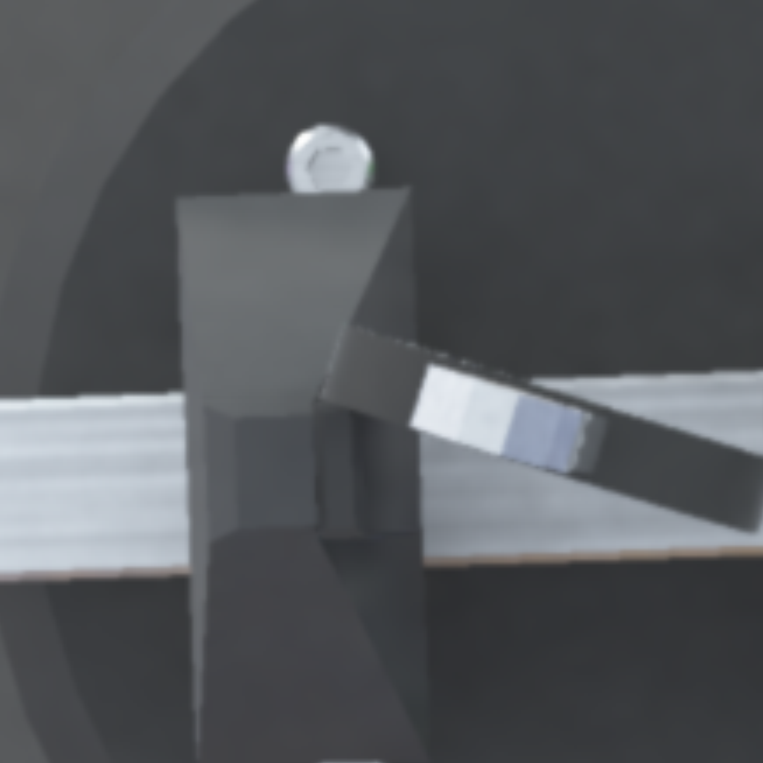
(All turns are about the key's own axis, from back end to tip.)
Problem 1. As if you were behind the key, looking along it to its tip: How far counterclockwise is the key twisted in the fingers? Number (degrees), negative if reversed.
19.5
